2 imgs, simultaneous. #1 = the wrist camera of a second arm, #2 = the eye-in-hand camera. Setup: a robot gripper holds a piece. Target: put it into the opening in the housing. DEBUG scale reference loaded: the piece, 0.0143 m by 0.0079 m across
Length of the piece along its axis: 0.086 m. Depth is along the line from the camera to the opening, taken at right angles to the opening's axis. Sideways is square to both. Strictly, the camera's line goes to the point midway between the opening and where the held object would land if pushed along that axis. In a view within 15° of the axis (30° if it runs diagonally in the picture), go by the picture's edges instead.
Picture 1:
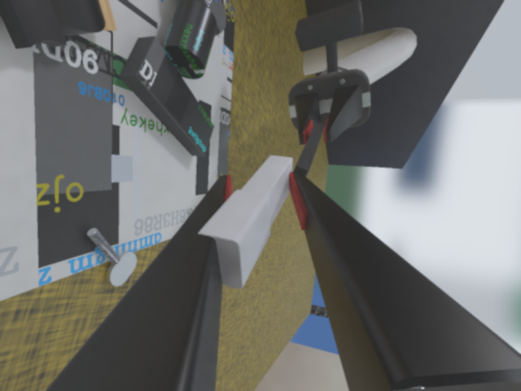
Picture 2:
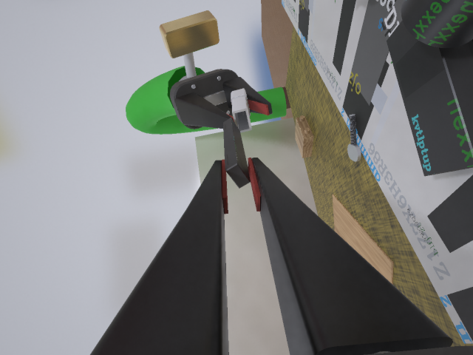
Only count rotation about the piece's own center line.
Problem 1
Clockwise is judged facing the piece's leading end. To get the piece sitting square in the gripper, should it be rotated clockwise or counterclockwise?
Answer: counterclockwise

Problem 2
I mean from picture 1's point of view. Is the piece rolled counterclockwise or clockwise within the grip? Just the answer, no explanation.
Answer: clockwise

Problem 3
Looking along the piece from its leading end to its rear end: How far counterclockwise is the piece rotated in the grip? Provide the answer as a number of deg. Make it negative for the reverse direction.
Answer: -30
